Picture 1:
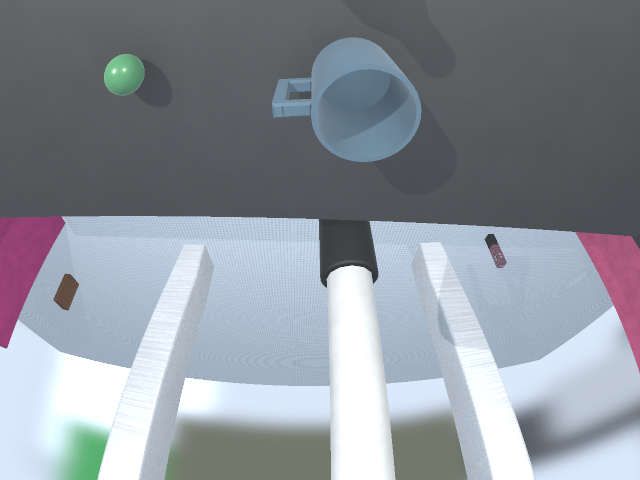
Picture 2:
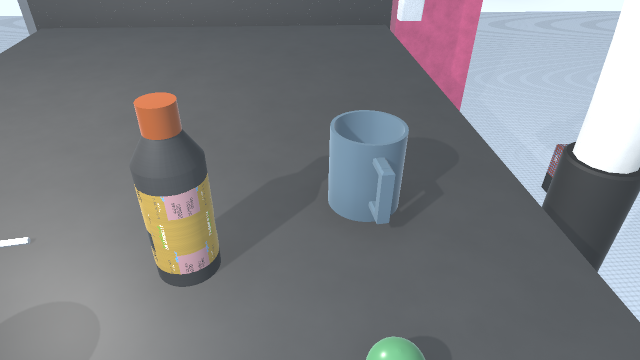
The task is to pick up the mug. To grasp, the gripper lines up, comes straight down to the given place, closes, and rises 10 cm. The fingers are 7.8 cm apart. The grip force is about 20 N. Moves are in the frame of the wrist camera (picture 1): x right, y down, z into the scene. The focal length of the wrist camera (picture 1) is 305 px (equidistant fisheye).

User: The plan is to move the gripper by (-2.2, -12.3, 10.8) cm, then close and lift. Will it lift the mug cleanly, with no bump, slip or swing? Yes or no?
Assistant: Yes
